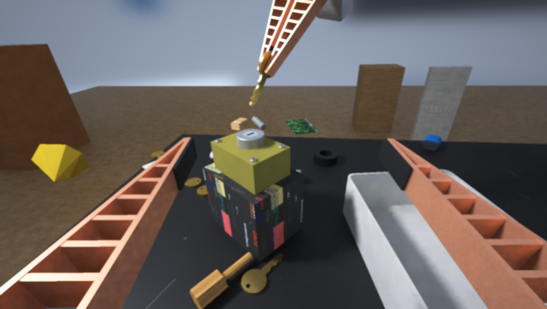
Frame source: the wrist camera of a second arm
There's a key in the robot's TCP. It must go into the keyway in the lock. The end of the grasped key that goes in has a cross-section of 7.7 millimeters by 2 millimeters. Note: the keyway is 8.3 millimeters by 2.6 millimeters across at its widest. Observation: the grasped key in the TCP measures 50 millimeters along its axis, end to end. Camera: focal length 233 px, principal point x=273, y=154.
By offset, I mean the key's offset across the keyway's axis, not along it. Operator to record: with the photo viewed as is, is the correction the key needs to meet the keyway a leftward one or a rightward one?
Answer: Leftward
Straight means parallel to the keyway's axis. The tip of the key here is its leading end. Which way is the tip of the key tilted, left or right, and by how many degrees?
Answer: Left, 29 degrees
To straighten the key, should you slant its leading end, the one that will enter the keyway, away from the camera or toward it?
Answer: away
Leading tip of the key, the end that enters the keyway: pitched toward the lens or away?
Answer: Toward the lens
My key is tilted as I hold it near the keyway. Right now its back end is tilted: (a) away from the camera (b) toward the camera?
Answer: a
